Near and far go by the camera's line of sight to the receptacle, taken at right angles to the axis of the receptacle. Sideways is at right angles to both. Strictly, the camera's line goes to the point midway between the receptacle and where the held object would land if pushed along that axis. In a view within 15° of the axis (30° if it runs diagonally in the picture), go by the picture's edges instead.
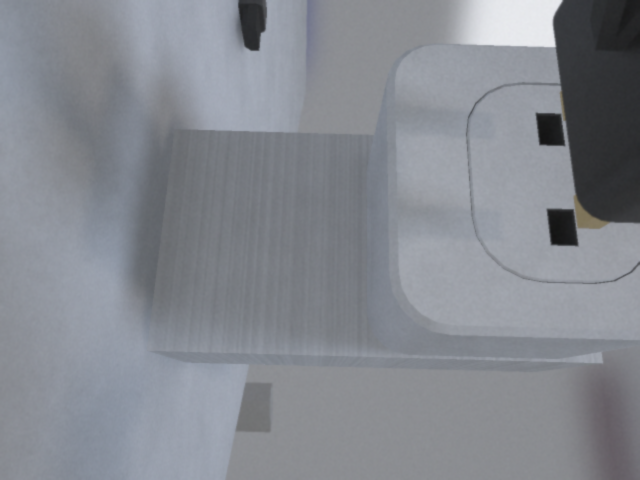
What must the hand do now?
It's lined up and straight, so guide it straight in.
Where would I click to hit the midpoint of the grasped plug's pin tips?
(577, 158)
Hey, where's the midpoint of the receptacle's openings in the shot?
(556, 176)
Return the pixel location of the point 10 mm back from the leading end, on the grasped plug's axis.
(605, 132)
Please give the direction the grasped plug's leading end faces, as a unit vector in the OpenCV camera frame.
[-0.01, 0.30, 0.95]
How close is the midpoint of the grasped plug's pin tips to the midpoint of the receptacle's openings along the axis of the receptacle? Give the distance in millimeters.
8.7 mm
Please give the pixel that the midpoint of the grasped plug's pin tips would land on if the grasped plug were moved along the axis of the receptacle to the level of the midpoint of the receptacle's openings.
(556, 178)
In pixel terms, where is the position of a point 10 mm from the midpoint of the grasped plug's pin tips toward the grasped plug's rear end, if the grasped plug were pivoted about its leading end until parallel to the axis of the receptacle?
(606, 132)
